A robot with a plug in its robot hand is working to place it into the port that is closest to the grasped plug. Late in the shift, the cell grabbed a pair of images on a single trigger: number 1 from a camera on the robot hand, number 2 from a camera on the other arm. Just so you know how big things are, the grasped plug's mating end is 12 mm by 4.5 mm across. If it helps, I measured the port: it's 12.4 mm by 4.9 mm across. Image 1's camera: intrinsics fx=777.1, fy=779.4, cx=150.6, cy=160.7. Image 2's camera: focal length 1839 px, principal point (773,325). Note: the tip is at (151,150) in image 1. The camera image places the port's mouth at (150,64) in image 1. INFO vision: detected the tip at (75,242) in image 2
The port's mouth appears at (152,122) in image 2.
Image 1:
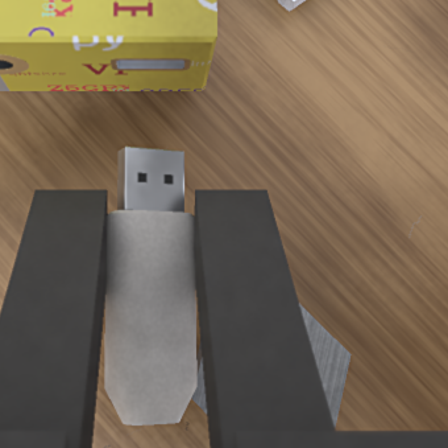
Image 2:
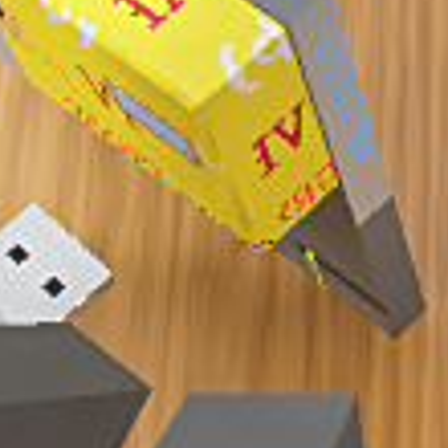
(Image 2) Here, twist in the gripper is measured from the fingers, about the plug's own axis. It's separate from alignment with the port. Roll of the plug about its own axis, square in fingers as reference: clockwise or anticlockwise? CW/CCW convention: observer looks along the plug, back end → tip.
clockwise
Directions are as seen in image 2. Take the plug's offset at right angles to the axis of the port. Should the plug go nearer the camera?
Yes
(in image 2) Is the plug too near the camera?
No
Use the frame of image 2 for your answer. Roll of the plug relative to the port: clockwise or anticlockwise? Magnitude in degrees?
clockwise, 21°
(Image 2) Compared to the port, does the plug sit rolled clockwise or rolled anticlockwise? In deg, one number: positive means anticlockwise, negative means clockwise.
-21
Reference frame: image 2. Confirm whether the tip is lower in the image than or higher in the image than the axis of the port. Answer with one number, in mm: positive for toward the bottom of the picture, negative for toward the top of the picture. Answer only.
4.3
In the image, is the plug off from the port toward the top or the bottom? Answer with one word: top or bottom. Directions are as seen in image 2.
bottom
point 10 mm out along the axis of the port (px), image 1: (150,117)
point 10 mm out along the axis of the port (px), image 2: (86,180)
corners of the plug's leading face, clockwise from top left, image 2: (34,200), (114,272), (115,283), (37,211)
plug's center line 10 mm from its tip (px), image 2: (7,302)
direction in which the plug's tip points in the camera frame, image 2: [0.61, -0.69, 0.39]
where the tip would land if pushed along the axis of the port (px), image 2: (170,158)
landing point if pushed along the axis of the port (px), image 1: (151,76)
